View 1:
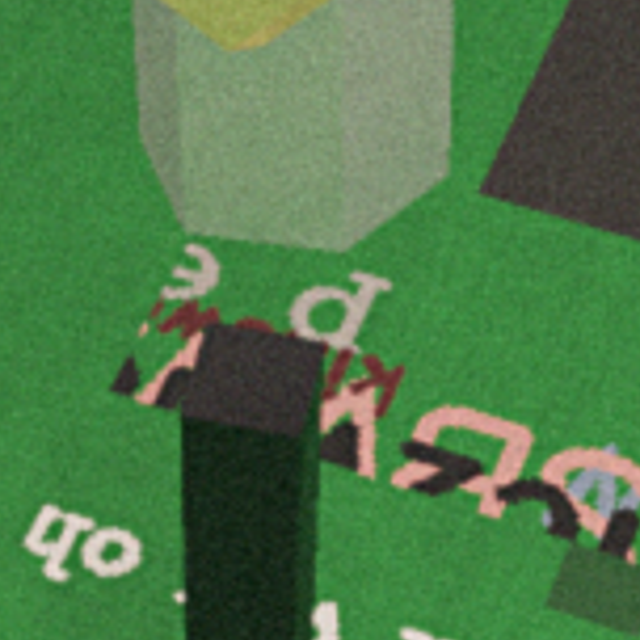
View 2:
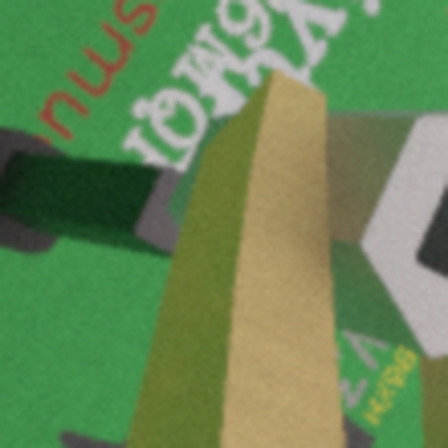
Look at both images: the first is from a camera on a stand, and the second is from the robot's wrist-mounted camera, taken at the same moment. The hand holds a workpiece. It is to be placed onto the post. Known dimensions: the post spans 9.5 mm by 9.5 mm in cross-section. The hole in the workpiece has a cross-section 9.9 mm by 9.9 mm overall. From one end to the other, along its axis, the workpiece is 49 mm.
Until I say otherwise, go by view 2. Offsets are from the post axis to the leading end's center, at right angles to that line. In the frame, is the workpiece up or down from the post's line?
It's up from the line in the frame.
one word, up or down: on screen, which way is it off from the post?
up
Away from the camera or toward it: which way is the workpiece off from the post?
toward
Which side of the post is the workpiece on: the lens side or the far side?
the lens side
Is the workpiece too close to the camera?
Yes.
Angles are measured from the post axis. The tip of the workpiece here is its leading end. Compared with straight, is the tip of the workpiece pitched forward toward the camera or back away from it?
The tip is pitched back away from the camera.
